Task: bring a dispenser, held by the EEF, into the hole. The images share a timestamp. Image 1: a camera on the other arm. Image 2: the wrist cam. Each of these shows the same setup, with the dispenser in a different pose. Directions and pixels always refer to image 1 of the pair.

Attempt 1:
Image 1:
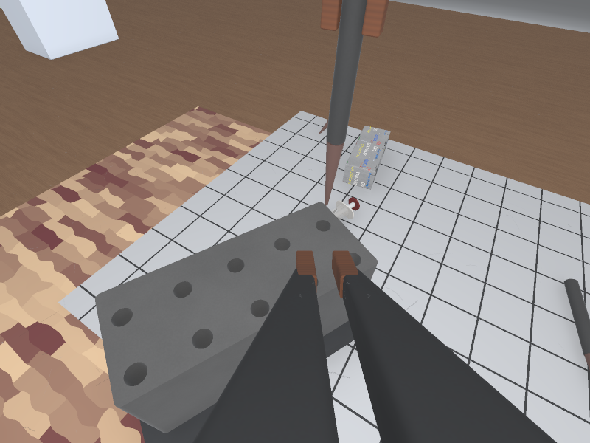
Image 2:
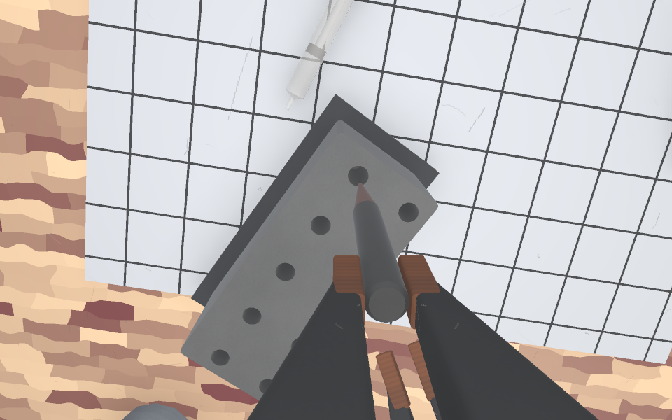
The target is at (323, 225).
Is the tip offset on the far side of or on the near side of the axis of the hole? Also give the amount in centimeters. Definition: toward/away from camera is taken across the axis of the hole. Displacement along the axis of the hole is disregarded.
0.0 cm
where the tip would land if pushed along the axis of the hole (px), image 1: (323, 225)

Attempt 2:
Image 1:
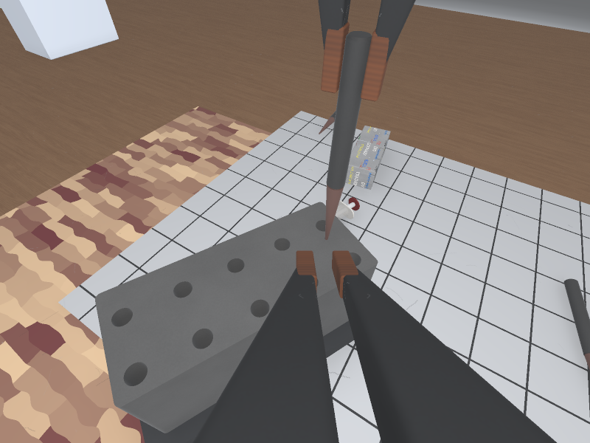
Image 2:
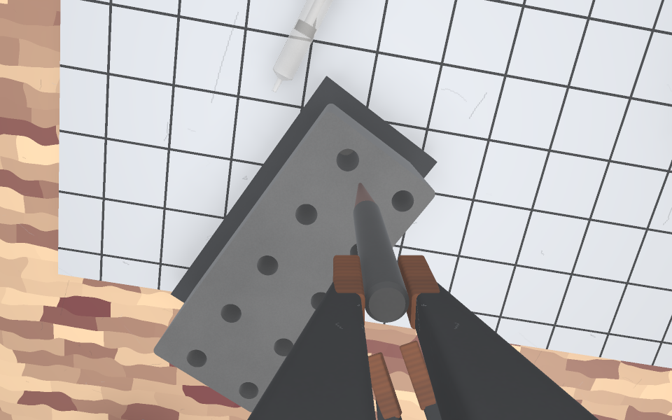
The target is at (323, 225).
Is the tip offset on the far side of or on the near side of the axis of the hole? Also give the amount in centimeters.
near side, 1.2 cm
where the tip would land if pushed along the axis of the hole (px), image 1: (326, 240)

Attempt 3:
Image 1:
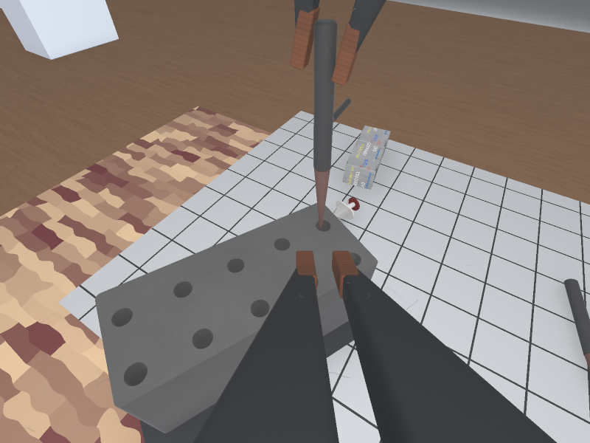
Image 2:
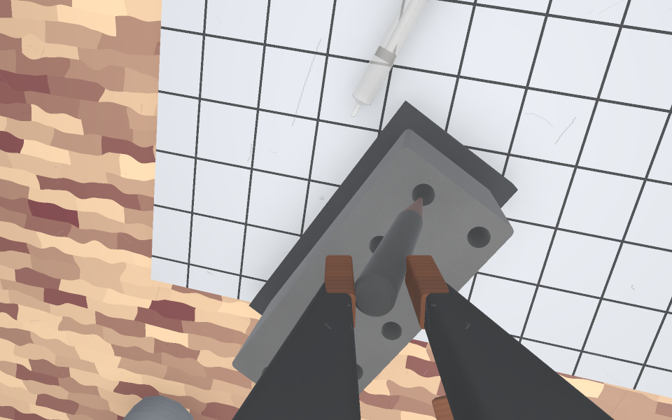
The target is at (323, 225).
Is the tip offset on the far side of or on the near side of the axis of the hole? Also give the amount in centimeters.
near side, 0.2 cm
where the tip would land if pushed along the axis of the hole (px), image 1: (320, 227)

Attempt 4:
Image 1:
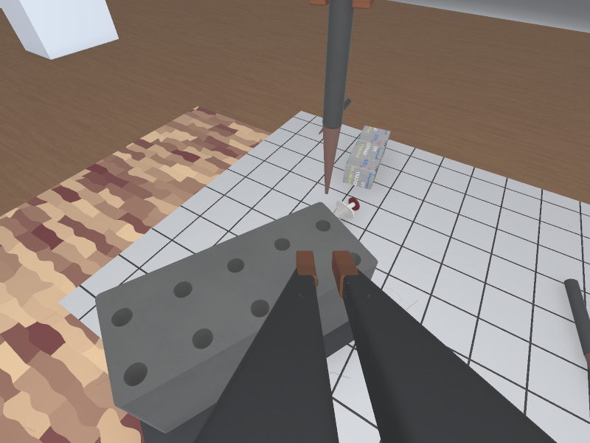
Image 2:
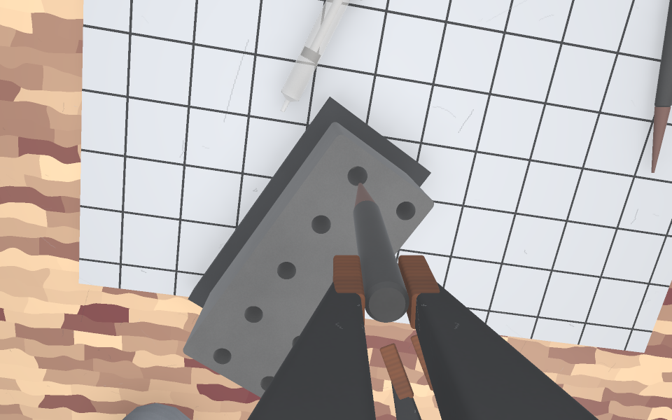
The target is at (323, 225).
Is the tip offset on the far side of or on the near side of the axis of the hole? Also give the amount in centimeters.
far side, 0.2 cm
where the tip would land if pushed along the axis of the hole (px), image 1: (322, 223)

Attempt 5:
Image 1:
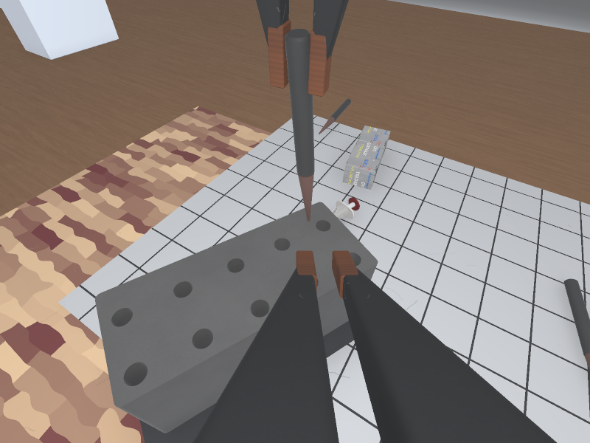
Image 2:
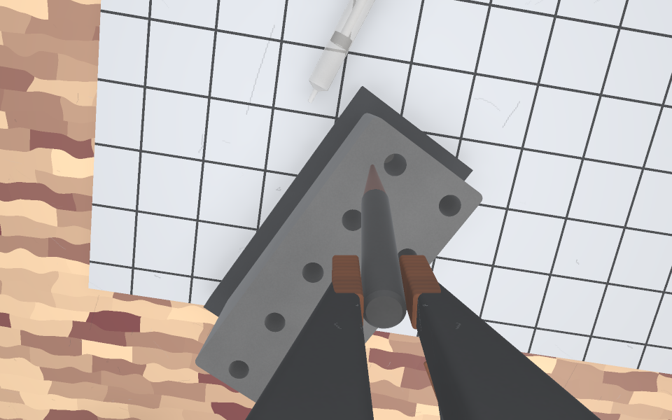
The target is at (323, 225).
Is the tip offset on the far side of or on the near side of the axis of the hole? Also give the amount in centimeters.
far side, 0.2 cm
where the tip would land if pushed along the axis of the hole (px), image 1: (308, 221)

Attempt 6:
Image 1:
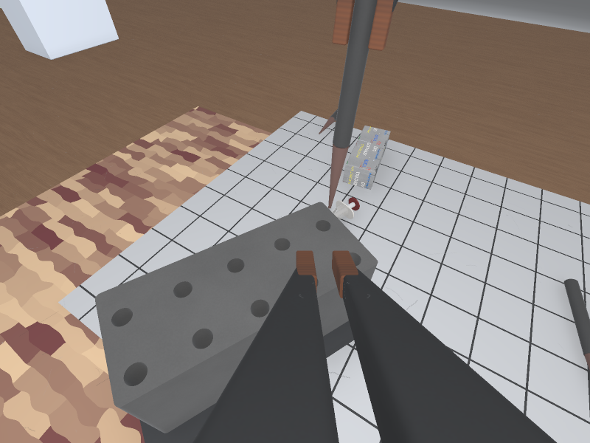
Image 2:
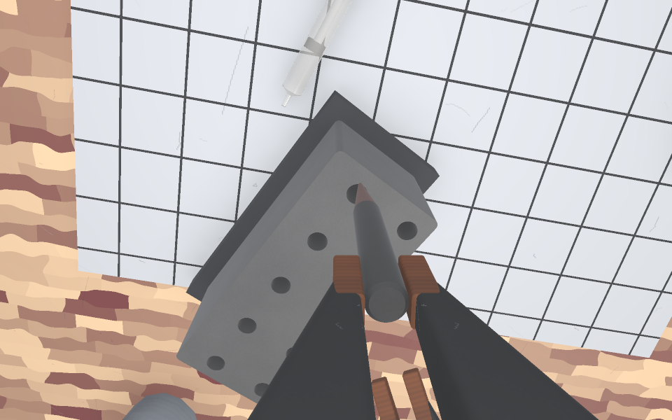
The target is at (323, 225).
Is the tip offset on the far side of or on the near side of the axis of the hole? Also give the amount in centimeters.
far side, 0.8 cm
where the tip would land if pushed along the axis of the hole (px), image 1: (328, 217)
